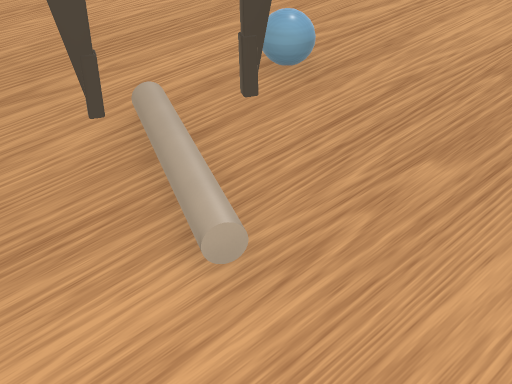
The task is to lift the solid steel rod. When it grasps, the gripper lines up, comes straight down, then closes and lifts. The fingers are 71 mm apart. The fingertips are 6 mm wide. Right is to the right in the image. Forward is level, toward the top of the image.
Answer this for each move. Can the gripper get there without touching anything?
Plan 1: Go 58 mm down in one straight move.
No
